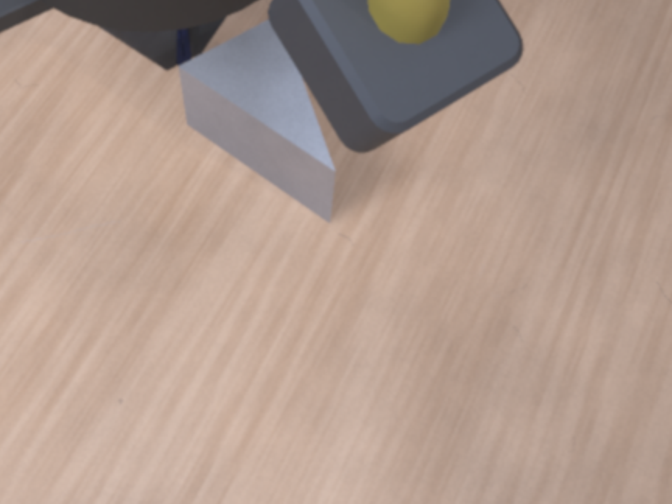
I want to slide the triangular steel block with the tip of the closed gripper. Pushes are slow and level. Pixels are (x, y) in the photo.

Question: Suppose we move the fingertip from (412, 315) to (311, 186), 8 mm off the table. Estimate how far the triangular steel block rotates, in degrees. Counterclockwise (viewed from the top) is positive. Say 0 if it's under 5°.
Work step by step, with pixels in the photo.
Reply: In the photo, it goes mostly up.
The center of mass is at (263, 111). Projected to the push's height, it's at (263, 124).
The push's line passes through the center of mass.
Pushing up, through the center of mass, slides it with almost no turn.
Answer: 0
